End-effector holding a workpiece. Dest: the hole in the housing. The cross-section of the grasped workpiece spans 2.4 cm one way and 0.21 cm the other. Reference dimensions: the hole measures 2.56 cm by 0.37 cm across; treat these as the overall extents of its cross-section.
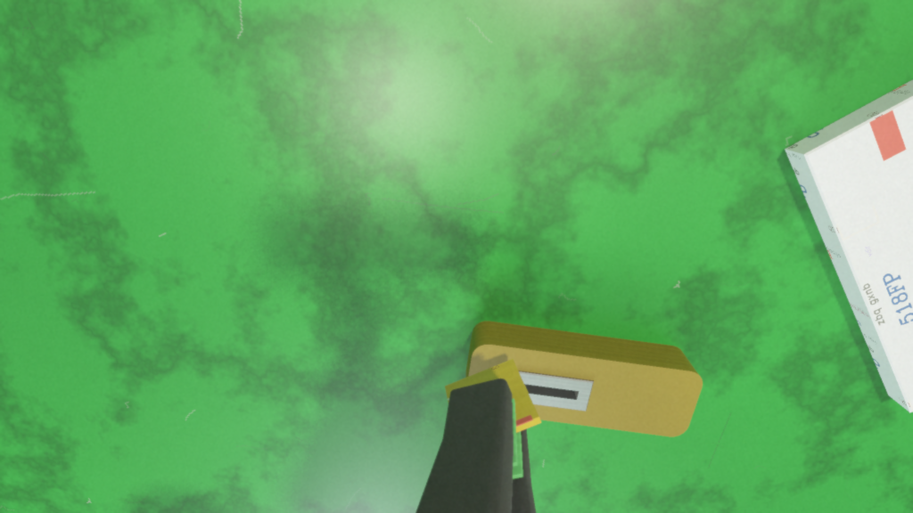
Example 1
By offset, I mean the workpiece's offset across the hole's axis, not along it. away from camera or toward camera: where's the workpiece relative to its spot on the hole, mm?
toward camera, 15.4 mm
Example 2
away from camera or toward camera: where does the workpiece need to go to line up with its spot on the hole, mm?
away from camera, 15.4 mm
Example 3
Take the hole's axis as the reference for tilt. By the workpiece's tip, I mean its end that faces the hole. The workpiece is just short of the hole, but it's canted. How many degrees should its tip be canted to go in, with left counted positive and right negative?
-9°
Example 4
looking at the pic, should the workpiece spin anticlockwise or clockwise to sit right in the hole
clockwise
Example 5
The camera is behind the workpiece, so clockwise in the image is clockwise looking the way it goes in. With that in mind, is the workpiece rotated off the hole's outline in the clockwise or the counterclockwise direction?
It's rotated off in the counterclockwise direction.
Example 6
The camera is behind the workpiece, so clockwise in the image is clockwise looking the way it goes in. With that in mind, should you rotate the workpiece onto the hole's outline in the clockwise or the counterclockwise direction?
Rotate it in the clockwise direction.
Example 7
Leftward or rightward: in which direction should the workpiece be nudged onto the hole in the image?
Rightward
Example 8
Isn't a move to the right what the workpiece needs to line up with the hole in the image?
Yes
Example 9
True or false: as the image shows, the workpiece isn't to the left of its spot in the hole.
False
